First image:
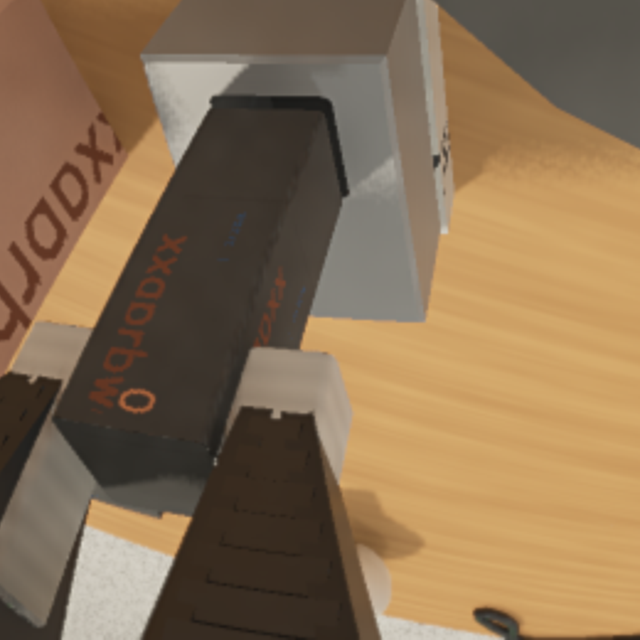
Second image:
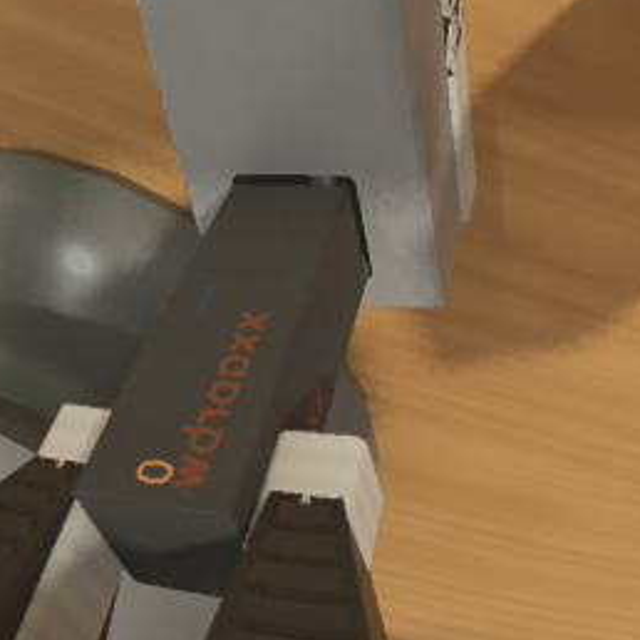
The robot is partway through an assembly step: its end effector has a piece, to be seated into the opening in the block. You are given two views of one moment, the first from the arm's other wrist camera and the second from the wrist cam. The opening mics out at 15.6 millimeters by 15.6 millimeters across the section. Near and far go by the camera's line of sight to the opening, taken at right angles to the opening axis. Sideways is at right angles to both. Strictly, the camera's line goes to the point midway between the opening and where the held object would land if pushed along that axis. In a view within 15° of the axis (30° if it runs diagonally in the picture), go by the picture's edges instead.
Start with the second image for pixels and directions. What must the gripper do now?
It's lined up and straight, so push it straight in.
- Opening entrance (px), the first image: (279, 148)
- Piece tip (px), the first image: (275, 158)
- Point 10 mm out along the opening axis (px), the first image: (256, 203)
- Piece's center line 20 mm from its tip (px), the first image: (225, 281)
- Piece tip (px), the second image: (299, 236)
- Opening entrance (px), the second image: (302, 228)
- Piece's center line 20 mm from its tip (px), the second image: (249, 357)
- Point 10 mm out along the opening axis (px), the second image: (280, 283)
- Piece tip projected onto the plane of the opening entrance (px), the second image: (303, 227)
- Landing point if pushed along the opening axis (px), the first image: (279, 149)
